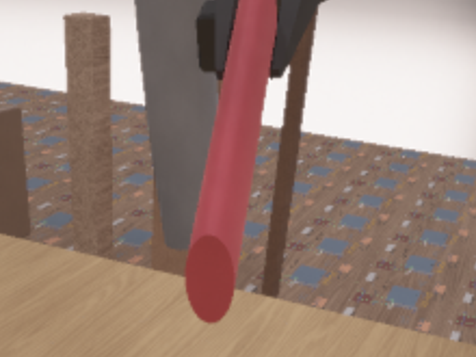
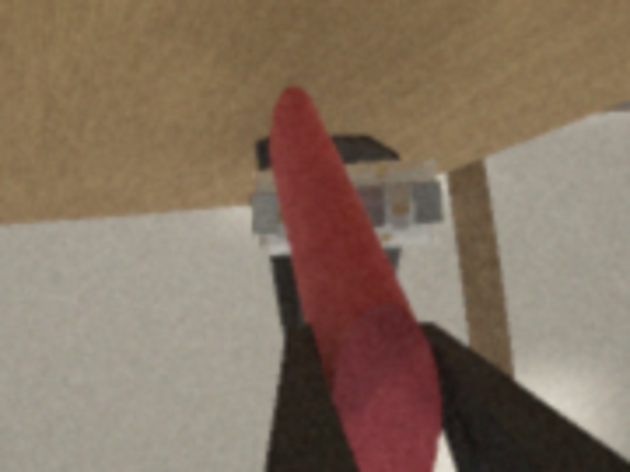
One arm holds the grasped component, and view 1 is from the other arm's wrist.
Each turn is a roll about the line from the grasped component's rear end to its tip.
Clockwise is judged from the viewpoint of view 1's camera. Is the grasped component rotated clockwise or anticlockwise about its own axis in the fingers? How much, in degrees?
clockwise, 6°
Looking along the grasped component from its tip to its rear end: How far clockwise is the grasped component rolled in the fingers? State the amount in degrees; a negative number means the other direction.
6
